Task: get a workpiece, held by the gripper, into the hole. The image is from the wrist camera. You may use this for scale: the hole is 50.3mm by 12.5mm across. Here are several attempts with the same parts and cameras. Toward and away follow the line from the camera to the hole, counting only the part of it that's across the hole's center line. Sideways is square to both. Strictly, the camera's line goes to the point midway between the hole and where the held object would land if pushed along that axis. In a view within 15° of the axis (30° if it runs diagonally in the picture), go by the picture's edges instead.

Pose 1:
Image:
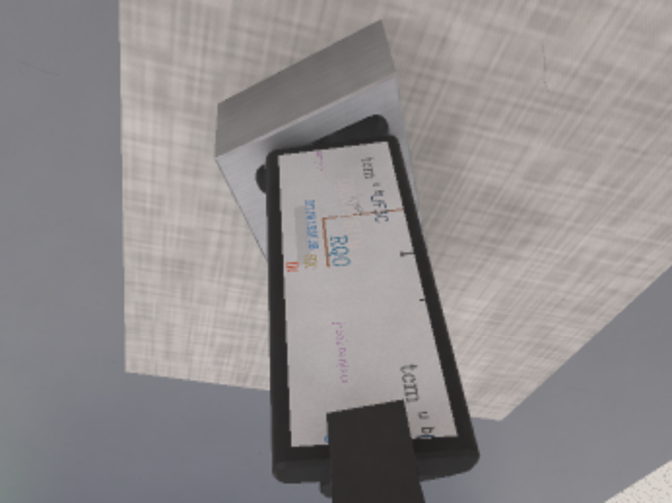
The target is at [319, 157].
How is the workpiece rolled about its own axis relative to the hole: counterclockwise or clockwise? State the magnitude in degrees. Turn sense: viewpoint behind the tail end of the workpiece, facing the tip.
17 deg clockwise
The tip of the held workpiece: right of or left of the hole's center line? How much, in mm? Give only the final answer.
4.1 mm right
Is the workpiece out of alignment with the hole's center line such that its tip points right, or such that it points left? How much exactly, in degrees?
0 deg
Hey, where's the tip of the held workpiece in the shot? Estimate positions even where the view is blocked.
[331, 155]

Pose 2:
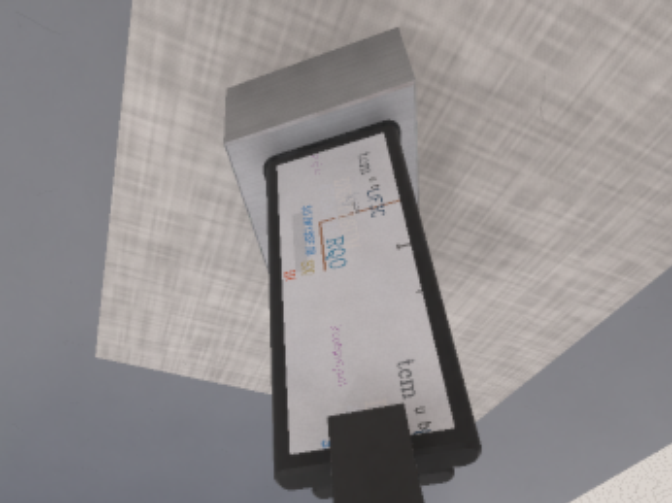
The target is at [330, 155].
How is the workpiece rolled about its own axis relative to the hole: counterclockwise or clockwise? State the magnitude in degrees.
0 deg
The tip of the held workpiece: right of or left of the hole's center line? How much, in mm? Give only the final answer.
0.0 mm
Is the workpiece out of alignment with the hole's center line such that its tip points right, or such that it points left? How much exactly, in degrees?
0 deg
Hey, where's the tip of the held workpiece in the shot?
[330, 156]

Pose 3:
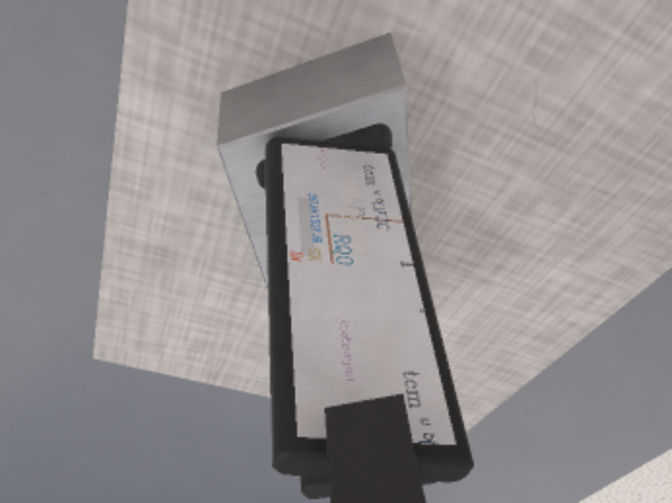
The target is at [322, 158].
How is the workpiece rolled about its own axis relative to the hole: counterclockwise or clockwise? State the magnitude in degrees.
23 deg clockwise
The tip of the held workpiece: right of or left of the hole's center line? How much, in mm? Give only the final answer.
3.0 mm right
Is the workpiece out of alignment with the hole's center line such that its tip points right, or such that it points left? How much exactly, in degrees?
0 deg
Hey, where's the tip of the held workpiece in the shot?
[330, 155]

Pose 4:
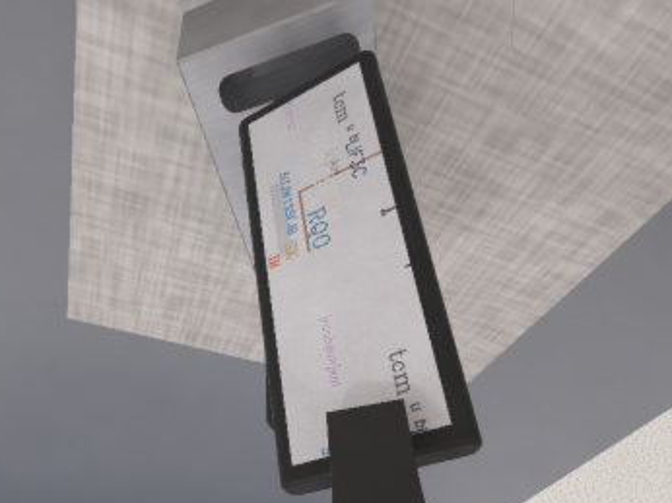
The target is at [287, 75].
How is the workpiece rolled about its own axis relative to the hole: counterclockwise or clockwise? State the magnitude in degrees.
10 deg counterclockwise
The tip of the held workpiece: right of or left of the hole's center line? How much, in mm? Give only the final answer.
5.1 mm right
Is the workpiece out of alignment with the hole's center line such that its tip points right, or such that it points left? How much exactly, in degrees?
4 deg left
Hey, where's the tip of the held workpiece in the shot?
[304, 98]

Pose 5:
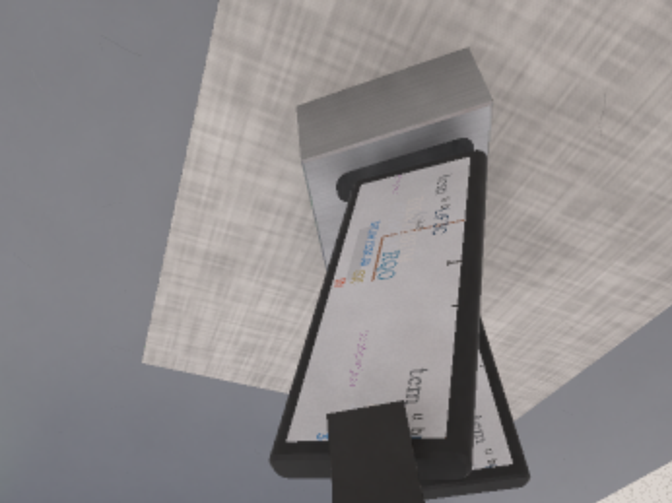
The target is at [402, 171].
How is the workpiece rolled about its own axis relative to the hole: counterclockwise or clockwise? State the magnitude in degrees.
6 deg counterclockwise
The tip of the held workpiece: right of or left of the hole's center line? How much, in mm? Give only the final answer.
4.0 mm right
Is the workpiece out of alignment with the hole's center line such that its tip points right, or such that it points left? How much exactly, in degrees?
12 deg right
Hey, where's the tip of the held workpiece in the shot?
[416, 178]

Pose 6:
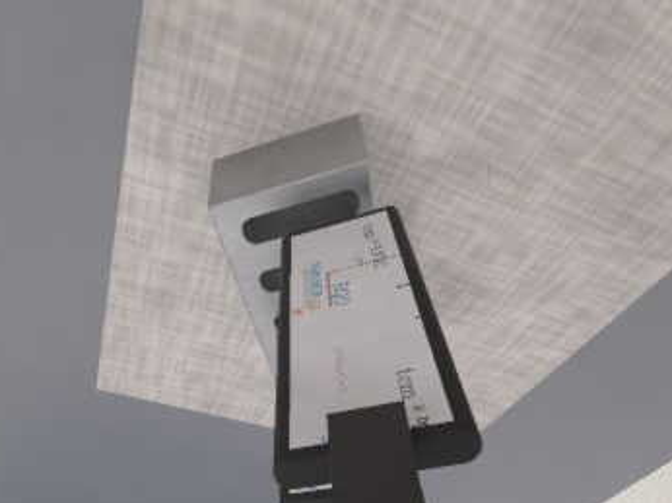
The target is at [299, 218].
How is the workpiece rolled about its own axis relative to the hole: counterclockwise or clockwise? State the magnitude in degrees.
0 deg
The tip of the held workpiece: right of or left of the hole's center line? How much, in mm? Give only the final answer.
15.5 mm right
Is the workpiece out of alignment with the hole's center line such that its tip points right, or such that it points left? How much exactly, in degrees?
0 deg
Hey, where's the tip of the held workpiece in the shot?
[339, 231]

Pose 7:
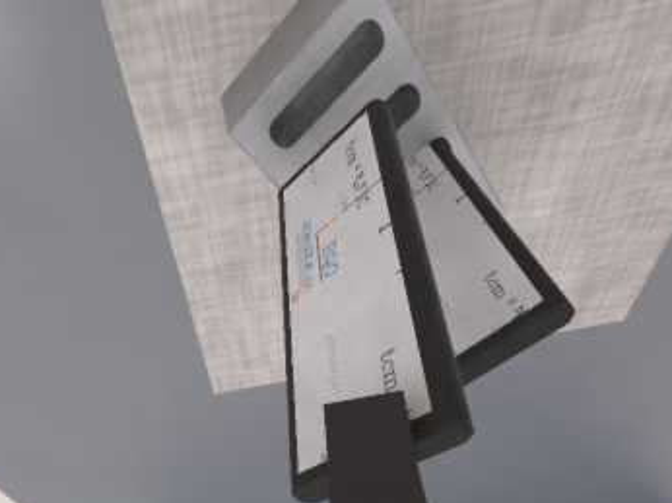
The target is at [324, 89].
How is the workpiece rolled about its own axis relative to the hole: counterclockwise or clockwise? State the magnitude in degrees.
3 deg counterclockwise
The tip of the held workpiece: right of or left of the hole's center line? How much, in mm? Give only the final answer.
8.1 mm left
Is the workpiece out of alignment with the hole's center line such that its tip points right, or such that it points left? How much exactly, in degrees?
9 deg right
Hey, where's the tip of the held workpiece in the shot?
[330, 156]

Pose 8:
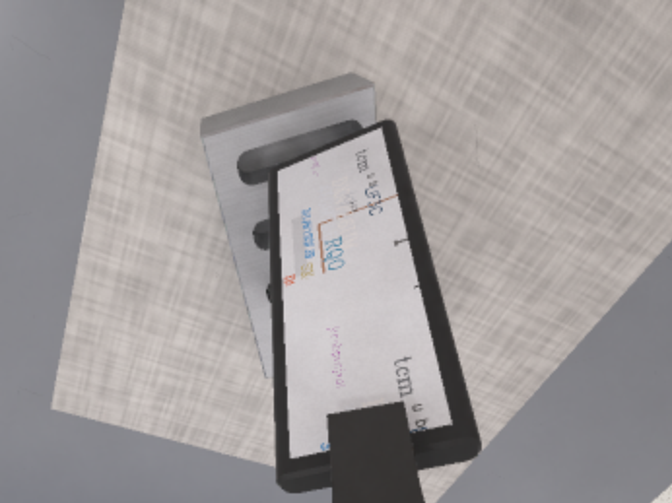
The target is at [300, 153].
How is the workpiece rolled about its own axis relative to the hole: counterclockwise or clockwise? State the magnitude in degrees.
10 deg counterclockwise
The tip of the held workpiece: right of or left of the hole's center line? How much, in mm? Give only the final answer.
8.6 mm right
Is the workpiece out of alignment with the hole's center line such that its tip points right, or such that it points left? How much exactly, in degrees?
4 deg right
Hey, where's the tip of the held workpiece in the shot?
[330, 156]
